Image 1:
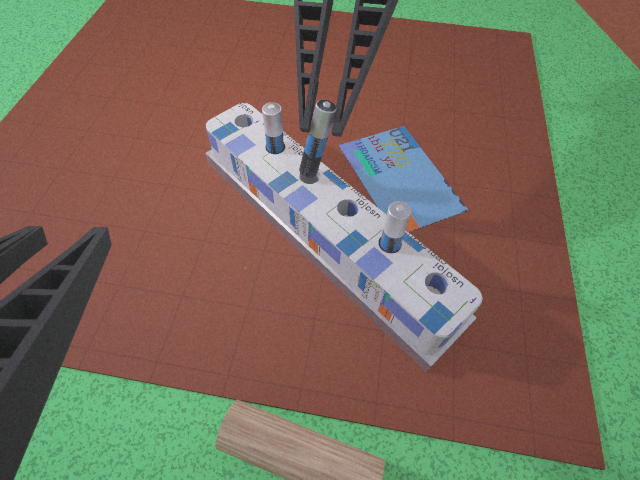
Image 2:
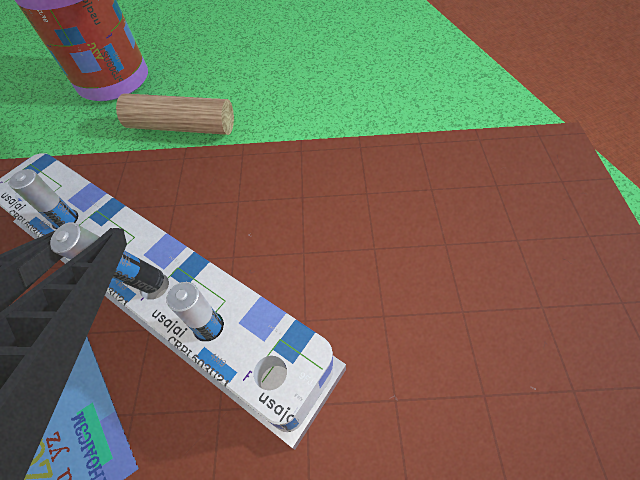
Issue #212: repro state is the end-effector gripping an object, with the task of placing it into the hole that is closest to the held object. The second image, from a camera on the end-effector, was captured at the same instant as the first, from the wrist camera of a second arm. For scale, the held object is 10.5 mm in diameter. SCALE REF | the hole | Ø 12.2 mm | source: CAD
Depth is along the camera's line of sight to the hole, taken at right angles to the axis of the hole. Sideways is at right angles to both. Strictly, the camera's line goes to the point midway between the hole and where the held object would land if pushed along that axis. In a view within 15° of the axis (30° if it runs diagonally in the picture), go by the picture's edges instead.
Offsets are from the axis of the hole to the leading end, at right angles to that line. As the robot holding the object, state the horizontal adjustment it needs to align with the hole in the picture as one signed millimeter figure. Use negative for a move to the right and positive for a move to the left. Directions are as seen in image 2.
+1 mm
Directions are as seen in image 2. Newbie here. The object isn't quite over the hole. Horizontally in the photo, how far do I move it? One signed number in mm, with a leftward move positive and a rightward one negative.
+1 mm
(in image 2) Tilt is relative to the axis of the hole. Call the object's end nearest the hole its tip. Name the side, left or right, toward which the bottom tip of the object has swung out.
right
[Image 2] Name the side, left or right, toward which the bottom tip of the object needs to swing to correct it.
left
